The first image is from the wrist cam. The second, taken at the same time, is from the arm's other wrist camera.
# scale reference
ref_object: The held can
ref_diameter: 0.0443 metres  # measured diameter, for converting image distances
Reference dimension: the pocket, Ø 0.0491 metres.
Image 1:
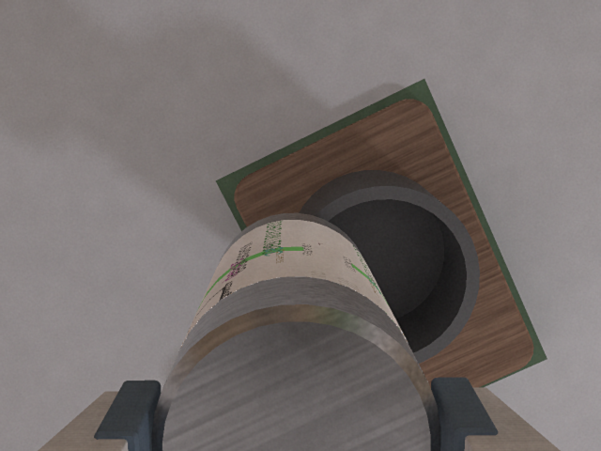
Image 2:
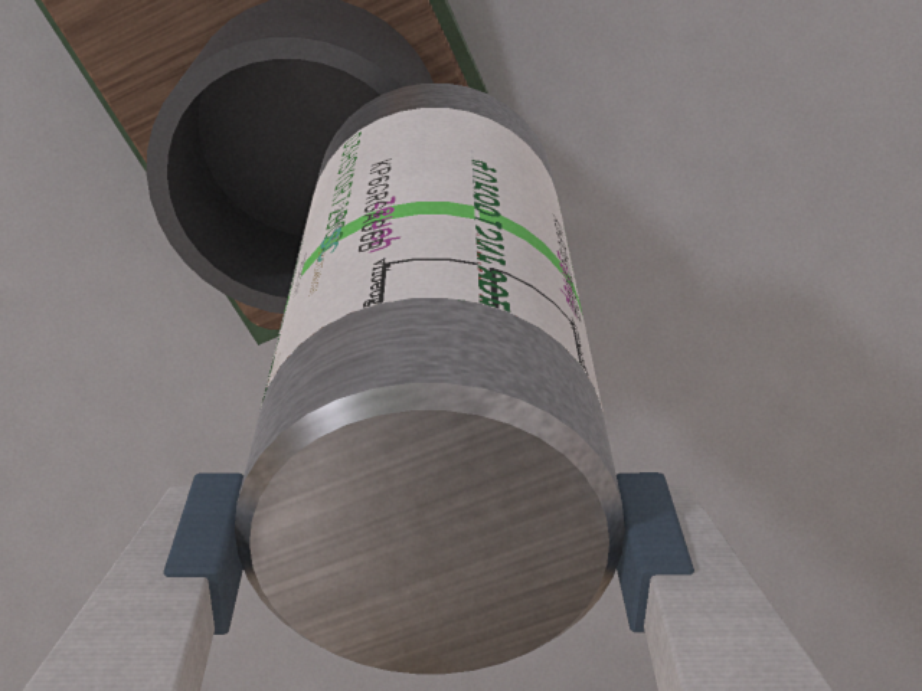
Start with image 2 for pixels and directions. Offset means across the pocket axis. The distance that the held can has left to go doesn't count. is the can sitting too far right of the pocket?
yes
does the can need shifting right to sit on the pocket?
no
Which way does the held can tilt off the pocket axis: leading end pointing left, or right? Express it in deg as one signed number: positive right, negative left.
0
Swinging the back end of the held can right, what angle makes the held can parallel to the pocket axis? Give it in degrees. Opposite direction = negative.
0
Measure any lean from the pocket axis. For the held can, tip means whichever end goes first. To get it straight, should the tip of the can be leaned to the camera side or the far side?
Lean it 3° to the far side.
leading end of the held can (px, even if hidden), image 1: [292, 287]
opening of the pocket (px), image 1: [383, 281]
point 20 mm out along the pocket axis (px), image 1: [393, 303]
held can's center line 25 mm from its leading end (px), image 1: [293, 312]
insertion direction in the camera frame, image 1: [-0.01, -0.21, 0.98]
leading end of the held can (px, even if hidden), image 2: [436, 193]
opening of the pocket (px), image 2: [296, 186]
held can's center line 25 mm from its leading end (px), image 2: [435, 255]
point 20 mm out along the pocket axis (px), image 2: [283, 228]
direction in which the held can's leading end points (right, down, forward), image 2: [-0.01, -0.54, 0.84]
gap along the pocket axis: 4.2 mm
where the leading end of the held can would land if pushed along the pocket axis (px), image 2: [436, 184]
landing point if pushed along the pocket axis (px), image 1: [292, 283]
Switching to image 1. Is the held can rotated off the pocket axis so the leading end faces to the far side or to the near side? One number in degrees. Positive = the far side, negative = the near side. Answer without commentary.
3
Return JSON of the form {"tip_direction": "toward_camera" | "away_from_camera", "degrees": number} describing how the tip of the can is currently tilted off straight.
{"tip_direction": "away_from_camera", "degrees": 3}
